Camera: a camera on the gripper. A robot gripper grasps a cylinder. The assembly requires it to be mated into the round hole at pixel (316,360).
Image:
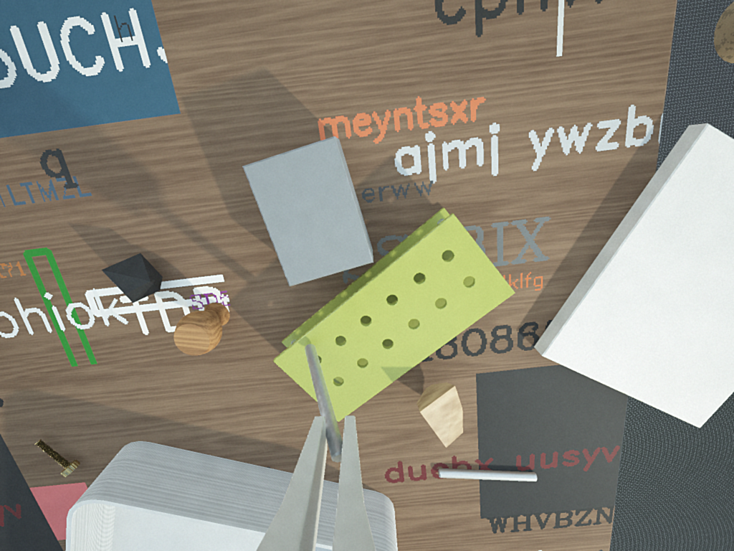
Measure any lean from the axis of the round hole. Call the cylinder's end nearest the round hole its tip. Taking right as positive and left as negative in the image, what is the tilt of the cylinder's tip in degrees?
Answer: -20°
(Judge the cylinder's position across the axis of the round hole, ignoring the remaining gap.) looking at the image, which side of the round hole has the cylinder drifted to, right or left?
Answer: left
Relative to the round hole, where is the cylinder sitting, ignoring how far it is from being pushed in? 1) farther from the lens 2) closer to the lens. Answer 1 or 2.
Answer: 2
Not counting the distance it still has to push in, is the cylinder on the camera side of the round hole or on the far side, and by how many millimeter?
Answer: On the camera side, 7 mm.
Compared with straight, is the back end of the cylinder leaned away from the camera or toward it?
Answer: Away from the camera
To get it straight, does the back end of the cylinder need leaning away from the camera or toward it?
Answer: Toward the camera
